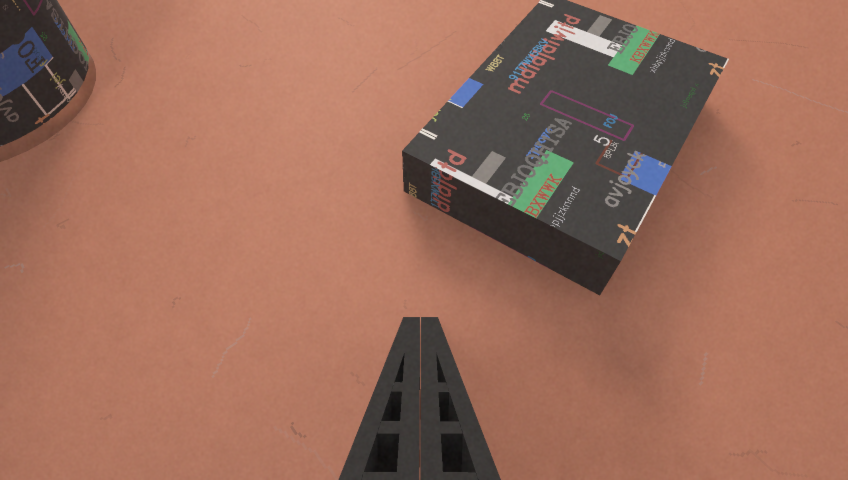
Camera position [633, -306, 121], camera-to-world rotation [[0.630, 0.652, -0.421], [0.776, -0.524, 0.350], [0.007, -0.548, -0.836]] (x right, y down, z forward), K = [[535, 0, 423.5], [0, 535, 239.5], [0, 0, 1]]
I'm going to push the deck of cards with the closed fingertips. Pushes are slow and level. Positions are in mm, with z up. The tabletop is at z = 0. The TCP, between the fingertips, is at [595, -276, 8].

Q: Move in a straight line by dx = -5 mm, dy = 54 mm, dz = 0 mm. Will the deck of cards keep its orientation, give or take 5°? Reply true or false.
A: false
